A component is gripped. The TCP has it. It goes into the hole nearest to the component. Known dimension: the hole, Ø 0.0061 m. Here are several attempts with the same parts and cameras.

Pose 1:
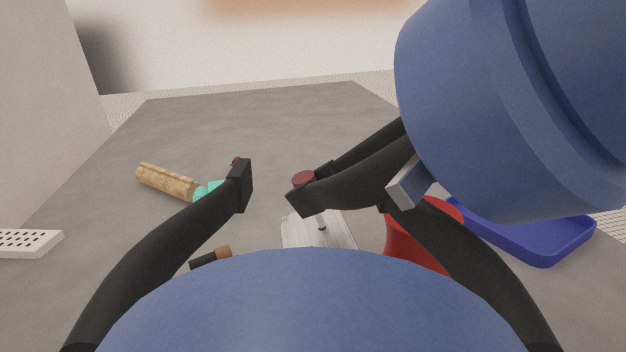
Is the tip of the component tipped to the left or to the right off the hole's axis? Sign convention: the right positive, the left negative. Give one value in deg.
1

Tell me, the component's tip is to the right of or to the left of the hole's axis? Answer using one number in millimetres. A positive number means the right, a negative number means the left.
0.8
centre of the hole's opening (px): [322, 228]
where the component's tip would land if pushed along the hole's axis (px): [322, 226]
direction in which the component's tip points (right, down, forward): [0.31, 0.81, 0.50]

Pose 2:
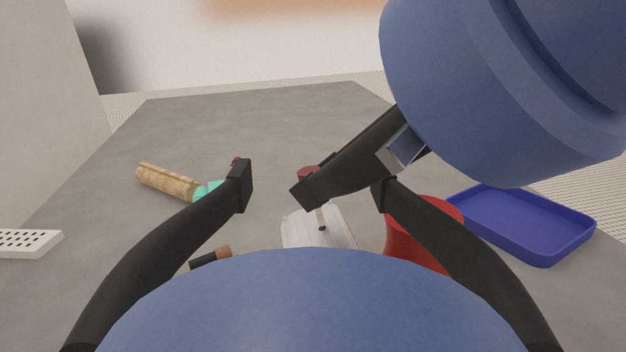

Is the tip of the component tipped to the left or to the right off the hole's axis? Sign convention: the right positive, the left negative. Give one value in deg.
-6

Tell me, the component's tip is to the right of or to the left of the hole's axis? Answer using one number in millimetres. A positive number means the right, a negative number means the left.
0.7
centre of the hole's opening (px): [322, 228]
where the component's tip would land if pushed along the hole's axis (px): [322, 226]
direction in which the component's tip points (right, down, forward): [0.22, 0.88, 0.42]
